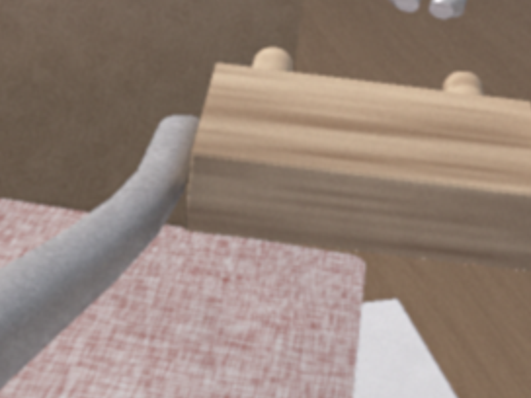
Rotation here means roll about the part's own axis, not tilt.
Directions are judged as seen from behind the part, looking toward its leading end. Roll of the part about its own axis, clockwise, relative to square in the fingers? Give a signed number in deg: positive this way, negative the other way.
8
